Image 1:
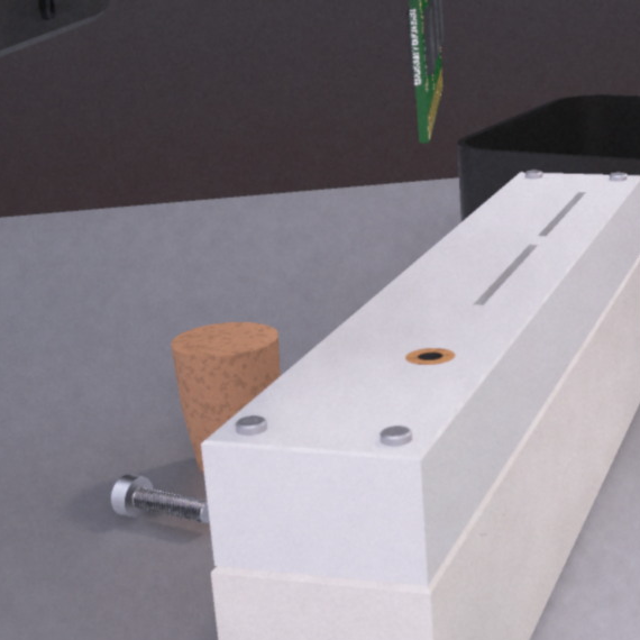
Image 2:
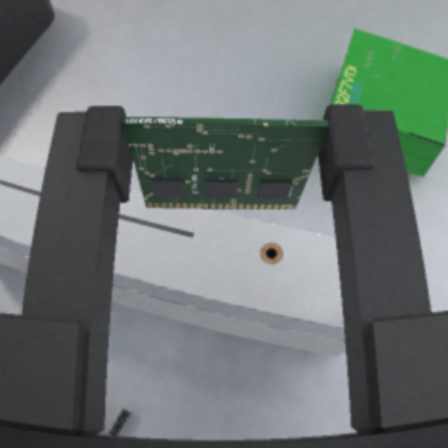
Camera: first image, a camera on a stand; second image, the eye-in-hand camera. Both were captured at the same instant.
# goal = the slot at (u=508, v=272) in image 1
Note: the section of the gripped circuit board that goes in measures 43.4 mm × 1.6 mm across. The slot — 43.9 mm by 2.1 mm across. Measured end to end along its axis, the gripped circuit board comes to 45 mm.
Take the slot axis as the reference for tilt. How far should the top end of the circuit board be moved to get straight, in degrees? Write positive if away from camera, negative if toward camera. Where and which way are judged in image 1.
+3°
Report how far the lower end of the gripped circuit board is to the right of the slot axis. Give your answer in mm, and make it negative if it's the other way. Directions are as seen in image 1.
-12.9
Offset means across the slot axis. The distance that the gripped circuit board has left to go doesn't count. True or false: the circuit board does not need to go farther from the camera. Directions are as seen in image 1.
False
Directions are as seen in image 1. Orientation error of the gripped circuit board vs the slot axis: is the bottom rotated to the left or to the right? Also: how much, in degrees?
1 deg right
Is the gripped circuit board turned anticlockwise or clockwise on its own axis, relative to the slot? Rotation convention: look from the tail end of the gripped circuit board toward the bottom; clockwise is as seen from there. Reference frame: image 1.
anticlockwise
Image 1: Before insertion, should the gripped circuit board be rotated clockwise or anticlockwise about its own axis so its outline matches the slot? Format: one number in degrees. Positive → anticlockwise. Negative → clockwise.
-15
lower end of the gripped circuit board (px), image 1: (432, 113)
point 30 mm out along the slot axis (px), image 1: (502, 126)
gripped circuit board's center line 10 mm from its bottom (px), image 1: (428, 55)
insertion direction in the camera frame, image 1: [0.02, 0.95, 0.32]
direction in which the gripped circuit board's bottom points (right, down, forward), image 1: [0.03, 0.93, 0.36]
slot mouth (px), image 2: (137, 221)
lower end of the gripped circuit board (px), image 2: (221, 207)
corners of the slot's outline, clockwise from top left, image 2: (86, 204), (194, 232), (193, 237), (84, 209)
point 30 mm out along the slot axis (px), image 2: (121, 184)
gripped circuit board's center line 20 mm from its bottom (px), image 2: (223, 175)
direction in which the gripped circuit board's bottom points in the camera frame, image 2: [-0.06, 0.52, 0.85]
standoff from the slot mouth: 38.4 mm
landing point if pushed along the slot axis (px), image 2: (223, 250)
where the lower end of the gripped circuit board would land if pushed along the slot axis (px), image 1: (442, 323)
